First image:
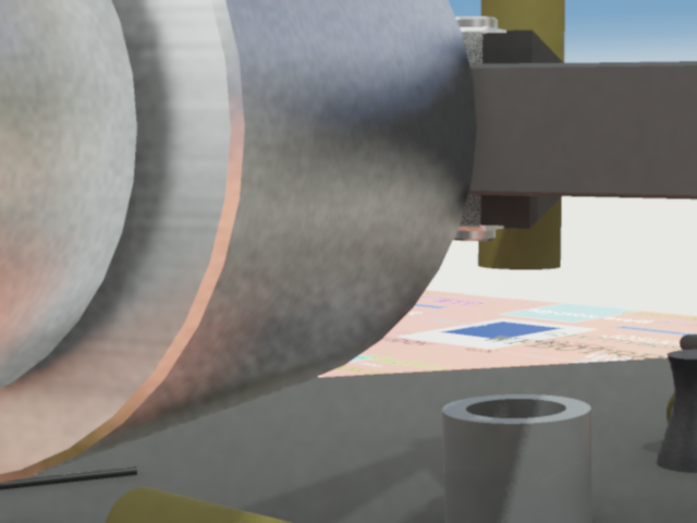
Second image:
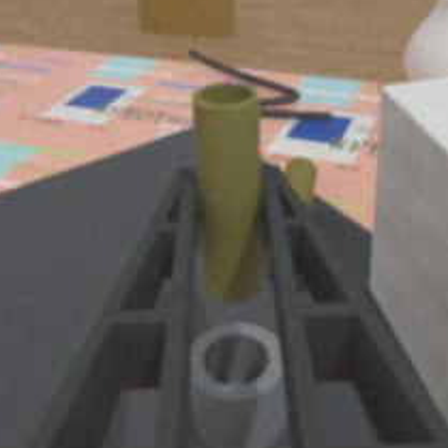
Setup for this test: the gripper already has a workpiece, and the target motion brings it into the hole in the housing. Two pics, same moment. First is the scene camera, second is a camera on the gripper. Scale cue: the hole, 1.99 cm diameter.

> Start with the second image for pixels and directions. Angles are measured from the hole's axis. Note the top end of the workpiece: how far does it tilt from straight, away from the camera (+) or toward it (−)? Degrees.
2°
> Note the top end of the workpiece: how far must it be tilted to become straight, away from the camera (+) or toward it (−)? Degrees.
-2°
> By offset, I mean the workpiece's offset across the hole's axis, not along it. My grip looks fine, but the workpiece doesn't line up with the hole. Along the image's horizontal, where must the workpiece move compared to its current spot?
To the left of it.
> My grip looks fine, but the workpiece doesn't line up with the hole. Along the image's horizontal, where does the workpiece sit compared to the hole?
To the right of it.
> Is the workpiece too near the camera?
No
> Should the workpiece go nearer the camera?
Yes
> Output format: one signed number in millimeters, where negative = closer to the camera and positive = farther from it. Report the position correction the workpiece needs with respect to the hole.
-1
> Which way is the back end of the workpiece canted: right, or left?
It's canted right.
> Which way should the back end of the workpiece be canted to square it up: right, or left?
It should be canted left.
